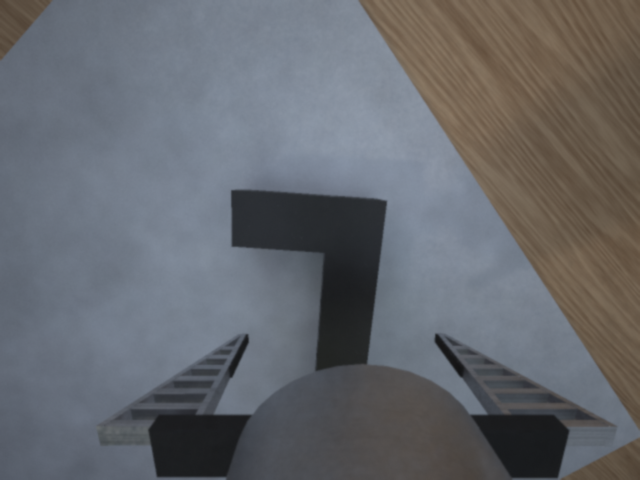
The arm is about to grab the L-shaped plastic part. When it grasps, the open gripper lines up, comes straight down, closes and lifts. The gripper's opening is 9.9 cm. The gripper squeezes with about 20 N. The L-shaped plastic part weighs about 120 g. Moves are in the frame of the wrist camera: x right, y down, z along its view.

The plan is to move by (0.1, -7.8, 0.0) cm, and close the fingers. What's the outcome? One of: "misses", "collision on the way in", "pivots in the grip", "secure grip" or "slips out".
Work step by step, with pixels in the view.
Open fingertips: (250, 192) and (435, 191)
Their height above the table: 1.0 cm
Way in: a finger hits the L-shaped plastic part at (239, 198).
Answer: collision on the way in
